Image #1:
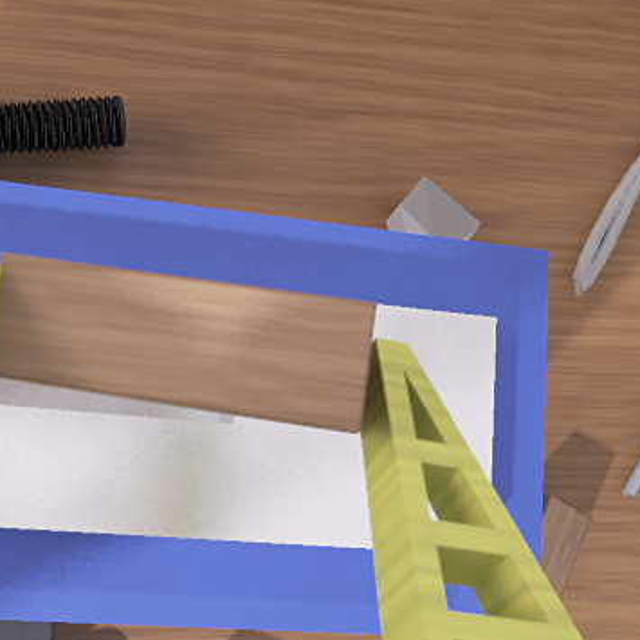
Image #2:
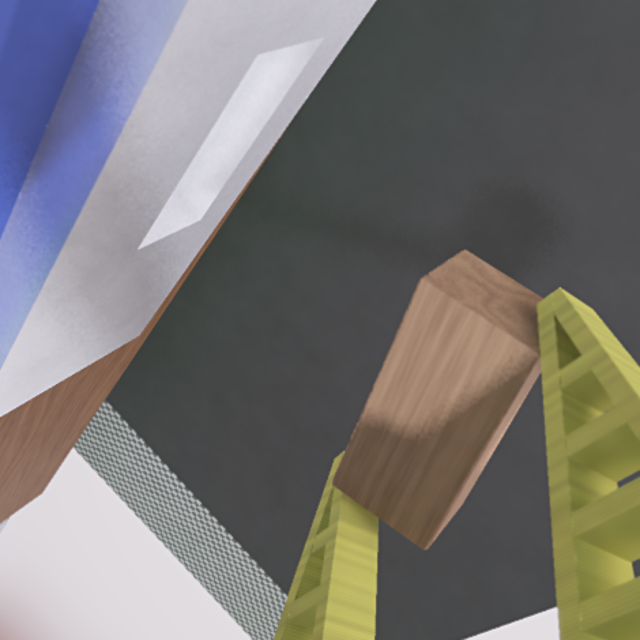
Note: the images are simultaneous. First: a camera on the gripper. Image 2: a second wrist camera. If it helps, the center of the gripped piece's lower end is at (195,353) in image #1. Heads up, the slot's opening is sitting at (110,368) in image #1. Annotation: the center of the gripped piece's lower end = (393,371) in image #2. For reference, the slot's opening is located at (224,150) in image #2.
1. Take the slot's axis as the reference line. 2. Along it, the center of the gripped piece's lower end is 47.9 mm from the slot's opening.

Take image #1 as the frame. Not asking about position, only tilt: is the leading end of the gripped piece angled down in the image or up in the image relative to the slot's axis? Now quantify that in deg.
Down, 1°
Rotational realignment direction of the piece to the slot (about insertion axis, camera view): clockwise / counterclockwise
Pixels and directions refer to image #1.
counterclockwise
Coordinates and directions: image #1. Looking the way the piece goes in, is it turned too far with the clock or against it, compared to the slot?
With it
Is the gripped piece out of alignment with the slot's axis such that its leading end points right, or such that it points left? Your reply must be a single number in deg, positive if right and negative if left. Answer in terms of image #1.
20
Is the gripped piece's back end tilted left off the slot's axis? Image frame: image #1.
Yes
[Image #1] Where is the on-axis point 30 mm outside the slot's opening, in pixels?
(139,358)
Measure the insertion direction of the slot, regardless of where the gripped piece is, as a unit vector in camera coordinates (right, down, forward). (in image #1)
[-0.23, 0.13, 0.97]
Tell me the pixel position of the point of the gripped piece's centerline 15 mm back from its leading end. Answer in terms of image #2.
(461,417)
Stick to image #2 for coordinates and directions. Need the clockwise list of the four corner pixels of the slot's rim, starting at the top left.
(257,55), (324,37), (200,219), (137,249)
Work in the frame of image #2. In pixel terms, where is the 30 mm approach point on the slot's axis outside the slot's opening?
(340,282)
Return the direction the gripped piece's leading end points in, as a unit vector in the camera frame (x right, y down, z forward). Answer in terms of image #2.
[-0.82, -0.54, 0.17]
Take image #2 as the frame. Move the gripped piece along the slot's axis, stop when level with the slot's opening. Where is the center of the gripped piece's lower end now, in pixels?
(213,168)
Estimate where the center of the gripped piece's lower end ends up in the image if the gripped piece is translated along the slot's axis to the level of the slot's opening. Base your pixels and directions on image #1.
(136,370)
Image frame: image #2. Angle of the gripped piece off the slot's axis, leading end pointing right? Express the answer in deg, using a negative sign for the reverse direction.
-14
